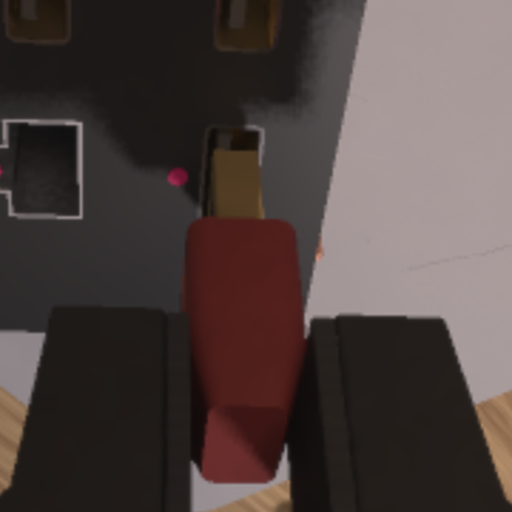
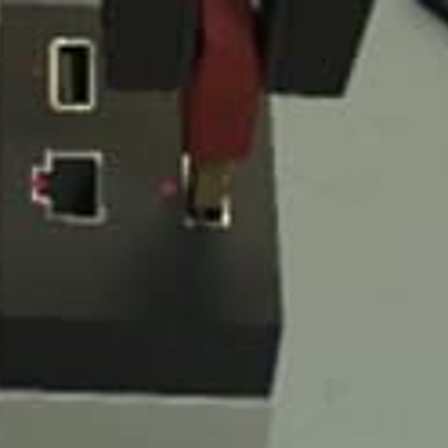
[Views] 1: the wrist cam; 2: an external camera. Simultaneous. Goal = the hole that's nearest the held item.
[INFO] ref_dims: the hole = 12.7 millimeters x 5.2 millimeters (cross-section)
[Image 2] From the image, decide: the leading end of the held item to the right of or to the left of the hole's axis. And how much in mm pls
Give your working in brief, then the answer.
Leading end at (206, 178), hole at (205, 191)
Gap along the axis ≈ 2.7 mm
Pushed straight in, it lands at (205, 191)
Its miss has a component of 0.0 px to the right
Scale that way ≈ 6.81 px/mm
Offset = 0.0 / 6.81 = 0.0 mm
Answer: 0.0 mm

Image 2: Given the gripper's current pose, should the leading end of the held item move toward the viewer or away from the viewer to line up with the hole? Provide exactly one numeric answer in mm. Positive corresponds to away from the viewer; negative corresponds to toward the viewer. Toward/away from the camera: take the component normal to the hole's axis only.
0.0

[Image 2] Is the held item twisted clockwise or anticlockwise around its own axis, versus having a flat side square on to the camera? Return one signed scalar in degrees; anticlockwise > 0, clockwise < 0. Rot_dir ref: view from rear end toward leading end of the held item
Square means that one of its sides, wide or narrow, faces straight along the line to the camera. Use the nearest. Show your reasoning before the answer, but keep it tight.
Across its leading end, its midline runs from (191, 177) to (222, 178)
Square to the camera, that would run from (191, 175) to (222, 180)
So it's rolled about 8° anticlockwise
Answer: 8

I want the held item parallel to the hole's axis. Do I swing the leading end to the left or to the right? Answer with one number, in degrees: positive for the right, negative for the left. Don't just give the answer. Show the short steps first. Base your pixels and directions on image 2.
Leading end at (206, 178)
30 mm back along its center line: (226, 25)
If it were straight, that would be at (226, 25)
The difference has a component of 0.0 px to the right
At about 7.26 px/mm, that's 0.0 / 7.26 = 0.0 mm
Its rear end leans asin(0.0 / 30) = 0° that way
Answer: 0
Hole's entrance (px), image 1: (229, 177)
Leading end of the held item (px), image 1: (230, 195)
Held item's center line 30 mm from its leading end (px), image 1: (242, 427)
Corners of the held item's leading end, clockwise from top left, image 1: (213, 147), (258, 149), (246, 239), (204, 237)
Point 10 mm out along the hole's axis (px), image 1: (233, 244)
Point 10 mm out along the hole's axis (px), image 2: (211, 142)
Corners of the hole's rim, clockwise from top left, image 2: (186, 157), (221, 159), (224, 224), (188, 223)
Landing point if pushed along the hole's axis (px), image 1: (229, 177)

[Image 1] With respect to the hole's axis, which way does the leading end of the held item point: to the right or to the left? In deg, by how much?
0°
